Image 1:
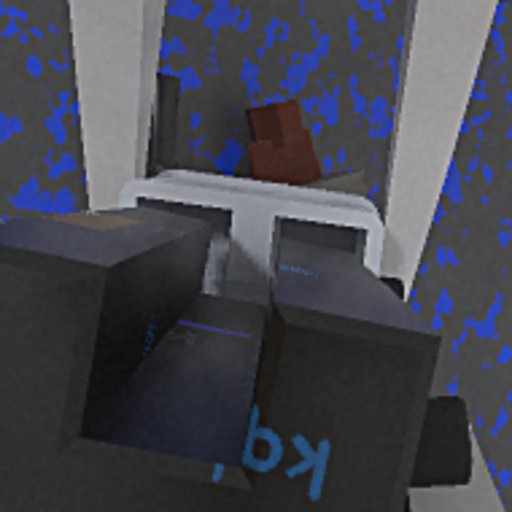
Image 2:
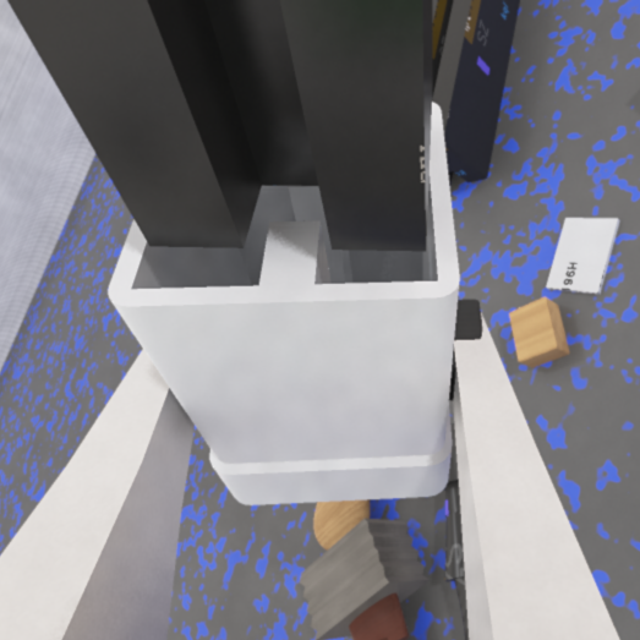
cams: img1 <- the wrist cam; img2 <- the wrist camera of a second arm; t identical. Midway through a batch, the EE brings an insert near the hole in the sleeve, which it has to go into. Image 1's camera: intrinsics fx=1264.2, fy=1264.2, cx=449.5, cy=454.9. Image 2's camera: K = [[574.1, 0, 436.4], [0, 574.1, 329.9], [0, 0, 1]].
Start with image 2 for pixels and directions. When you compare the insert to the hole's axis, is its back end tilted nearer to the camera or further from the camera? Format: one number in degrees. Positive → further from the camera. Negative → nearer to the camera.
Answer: -1
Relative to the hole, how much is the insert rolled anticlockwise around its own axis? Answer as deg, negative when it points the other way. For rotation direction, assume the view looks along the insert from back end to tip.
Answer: -4
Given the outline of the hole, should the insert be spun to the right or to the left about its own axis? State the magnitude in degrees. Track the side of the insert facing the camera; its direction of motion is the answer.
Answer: 4° right
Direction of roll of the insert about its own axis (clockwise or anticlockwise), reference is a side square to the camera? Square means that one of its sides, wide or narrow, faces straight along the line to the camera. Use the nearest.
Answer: Clockwise
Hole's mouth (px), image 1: (241, 326)
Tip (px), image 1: (228, 330)
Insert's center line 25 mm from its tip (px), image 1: (221, 347)
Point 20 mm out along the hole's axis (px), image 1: (233, 341)
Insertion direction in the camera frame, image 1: [-0.10, -0.22, 0.97]
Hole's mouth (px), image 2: (299, 185)
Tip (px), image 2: (309, 166)
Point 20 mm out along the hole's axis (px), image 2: (273, 60)
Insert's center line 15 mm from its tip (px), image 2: (289, 72)
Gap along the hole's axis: 3.2 mm
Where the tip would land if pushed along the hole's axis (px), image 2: (312, 183)
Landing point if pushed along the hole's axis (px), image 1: (229, 328)
